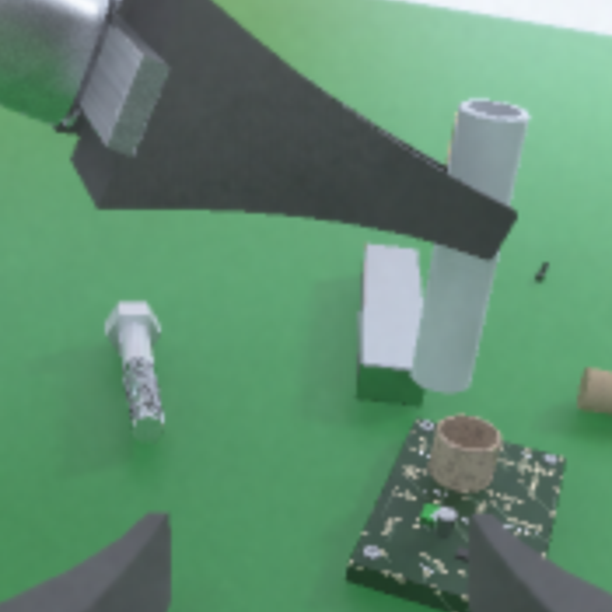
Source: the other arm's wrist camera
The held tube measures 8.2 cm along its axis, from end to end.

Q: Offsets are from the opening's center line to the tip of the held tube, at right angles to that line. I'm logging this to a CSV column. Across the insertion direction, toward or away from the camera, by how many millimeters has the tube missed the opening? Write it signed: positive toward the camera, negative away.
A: 7.8
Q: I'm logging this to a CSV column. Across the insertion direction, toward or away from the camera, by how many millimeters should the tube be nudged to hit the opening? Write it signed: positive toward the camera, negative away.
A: -7.8
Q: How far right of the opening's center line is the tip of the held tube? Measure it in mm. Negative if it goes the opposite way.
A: -12.7
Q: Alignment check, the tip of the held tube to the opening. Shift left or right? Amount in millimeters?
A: 12.7 mm right
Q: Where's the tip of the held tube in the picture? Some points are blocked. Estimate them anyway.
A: [440, 377]
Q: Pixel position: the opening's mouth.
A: [469, 432]
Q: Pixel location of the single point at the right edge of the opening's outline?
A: [498, 439]
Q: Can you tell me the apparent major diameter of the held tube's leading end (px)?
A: 61
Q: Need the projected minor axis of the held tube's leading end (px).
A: 29
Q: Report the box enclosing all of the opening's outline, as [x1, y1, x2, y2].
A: [440, 416, 498, 449]
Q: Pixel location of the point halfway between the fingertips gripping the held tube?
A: [484, 220]
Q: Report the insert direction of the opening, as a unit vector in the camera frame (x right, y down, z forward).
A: [-0.10, 0.83, 0.55]
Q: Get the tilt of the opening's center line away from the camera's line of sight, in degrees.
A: 58
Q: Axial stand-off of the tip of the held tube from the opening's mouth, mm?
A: 22.6 mm
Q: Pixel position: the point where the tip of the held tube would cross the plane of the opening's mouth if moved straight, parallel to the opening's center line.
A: [428, 436]
